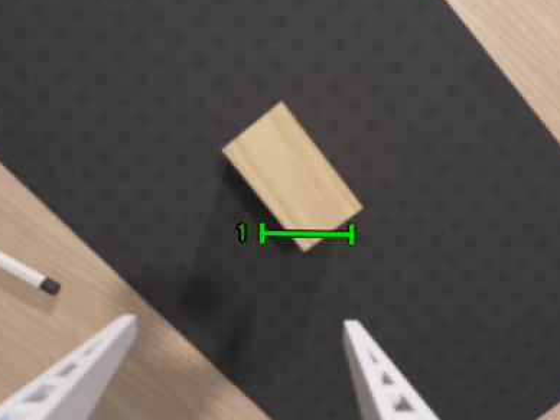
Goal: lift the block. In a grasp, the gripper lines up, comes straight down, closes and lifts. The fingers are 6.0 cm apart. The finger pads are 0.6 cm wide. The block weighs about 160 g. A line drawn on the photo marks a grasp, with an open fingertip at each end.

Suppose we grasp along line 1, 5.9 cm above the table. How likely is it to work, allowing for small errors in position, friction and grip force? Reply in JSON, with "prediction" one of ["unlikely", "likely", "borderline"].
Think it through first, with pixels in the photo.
Open fingertips: (262, 233) and (351, 234)
Way in: clear.
The fingers overlap it by 0.5 cm from their tips.
They meet a corner or a slope.
That's too steep for friction to hold.
Answer: {"prediction": "unlikely"}
